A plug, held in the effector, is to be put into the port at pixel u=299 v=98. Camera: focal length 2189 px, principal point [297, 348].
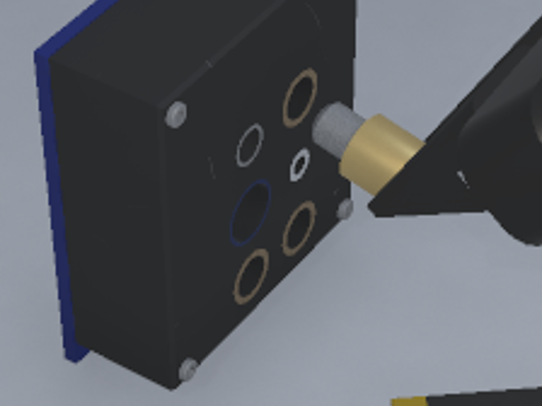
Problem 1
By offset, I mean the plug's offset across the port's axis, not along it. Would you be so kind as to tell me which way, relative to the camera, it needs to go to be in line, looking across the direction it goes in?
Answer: Away from the camera
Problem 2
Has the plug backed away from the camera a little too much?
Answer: No
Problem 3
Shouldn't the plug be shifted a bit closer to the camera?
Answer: No
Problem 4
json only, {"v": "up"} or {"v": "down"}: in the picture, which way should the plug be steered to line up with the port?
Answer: {"v": "up"}
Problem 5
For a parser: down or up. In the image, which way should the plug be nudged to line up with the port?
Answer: up
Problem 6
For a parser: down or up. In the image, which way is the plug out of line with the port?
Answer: down
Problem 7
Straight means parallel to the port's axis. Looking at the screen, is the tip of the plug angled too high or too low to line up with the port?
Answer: Too high
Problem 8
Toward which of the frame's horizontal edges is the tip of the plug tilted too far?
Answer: Toward the top edge
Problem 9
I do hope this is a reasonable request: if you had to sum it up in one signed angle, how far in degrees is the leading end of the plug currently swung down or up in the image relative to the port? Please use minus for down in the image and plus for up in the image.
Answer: +9°
